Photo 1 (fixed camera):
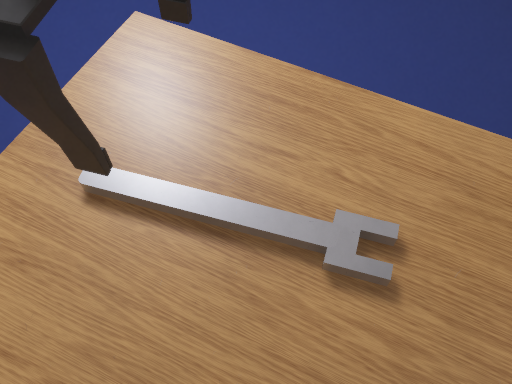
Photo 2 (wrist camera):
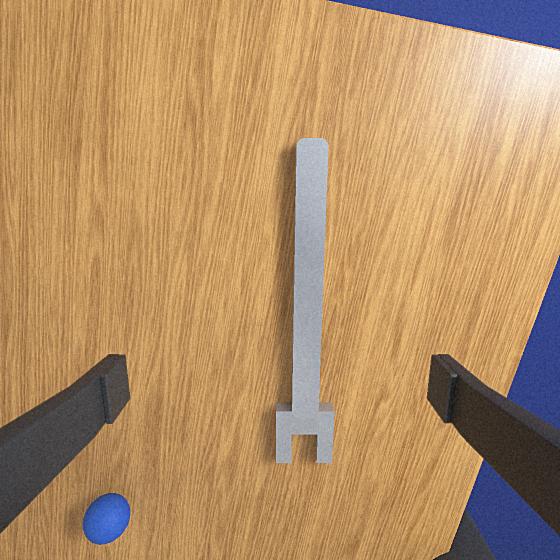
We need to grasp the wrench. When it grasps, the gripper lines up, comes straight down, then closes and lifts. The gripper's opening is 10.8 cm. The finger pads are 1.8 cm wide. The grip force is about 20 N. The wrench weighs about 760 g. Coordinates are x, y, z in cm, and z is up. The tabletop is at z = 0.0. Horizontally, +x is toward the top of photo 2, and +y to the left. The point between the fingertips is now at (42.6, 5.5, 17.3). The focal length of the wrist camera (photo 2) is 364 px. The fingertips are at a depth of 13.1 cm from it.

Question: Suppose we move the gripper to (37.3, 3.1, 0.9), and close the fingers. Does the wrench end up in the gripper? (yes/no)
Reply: yes
